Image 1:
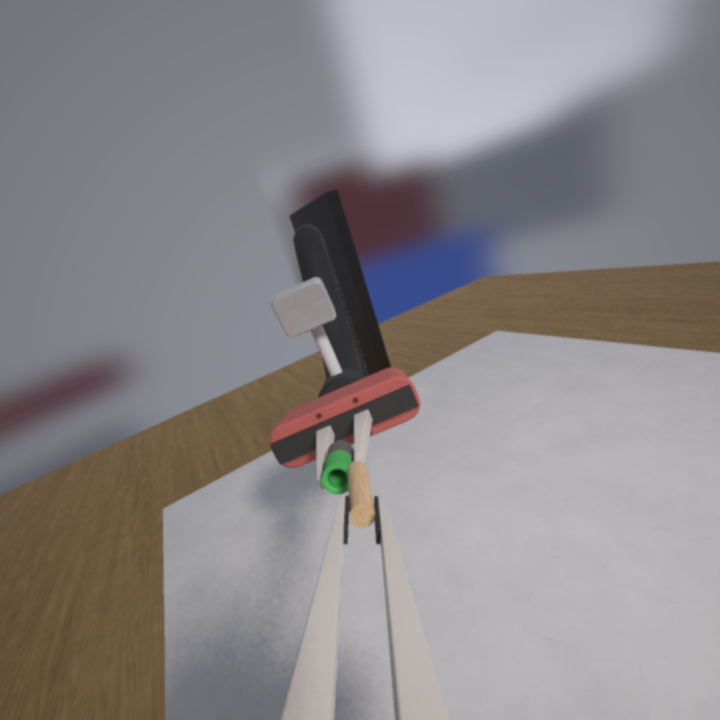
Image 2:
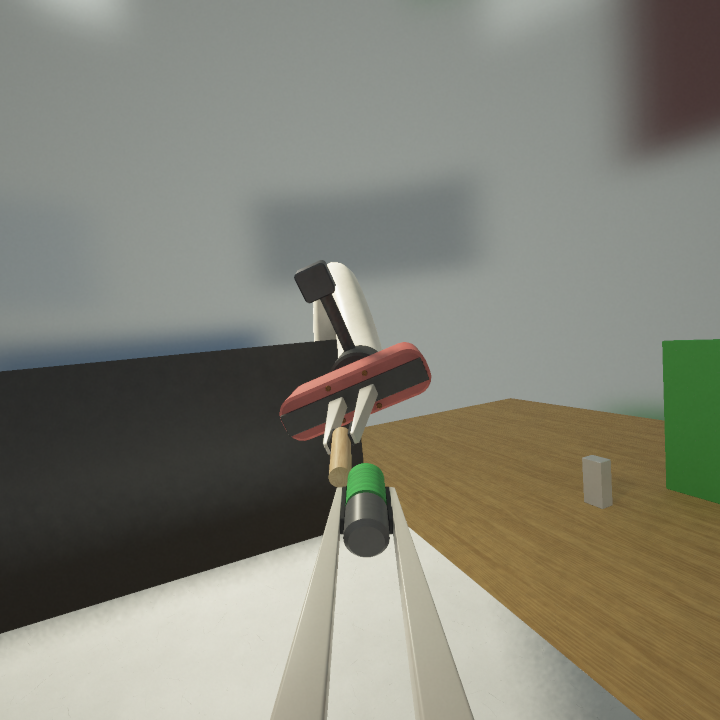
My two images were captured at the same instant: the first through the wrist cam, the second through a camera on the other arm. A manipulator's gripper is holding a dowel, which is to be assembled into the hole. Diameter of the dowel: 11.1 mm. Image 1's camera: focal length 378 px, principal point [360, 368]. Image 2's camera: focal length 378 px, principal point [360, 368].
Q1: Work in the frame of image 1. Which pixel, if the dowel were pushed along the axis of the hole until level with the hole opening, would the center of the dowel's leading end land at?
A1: [357, 469]
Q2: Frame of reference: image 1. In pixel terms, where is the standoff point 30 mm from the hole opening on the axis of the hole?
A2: [334, 507]
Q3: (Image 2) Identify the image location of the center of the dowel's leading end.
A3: [340, 477]
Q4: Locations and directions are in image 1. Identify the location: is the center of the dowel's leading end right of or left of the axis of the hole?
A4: Right
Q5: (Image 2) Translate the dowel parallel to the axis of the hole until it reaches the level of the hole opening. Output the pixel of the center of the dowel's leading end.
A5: [340, 477]
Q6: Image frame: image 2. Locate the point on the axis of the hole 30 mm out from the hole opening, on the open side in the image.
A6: [365, 449]
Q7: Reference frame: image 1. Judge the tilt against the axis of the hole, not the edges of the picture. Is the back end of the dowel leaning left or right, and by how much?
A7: Right, 3°
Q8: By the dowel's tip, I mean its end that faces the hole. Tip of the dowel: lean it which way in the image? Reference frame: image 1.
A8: Right
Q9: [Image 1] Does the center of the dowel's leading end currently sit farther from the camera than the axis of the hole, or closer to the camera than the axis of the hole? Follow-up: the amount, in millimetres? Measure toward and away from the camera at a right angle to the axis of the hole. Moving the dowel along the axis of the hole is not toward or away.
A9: Closer, 6 mm
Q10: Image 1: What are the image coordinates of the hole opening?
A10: [337, 479]
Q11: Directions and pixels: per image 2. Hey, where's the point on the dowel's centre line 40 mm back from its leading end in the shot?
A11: [341, 441]
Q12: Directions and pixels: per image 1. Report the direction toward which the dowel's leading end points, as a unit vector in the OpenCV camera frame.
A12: [-0.05, -0.15, 0.99]
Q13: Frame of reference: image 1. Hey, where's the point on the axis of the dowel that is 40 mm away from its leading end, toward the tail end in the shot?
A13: [361, 507]
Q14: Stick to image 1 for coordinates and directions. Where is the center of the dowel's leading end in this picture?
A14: [357, 470]
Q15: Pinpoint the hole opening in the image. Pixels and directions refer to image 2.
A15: [365, 479]
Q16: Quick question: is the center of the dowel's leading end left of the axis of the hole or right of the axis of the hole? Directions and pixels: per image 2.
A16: Left
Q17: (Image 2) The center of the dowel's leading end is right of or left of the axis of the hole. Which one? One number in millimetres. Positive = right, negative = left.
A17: -13
